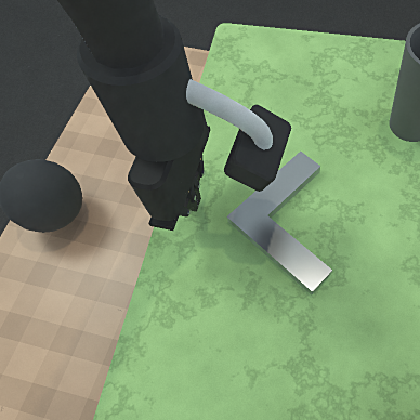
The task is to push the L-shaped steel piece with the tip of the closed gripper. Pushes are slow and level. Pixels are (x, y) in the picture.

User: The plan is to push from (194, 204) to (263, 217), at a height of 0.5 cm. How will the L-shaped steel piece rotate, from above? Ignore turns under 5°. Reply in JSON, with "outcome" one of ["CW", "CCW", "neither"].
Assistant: {"outcome": "CCW"}
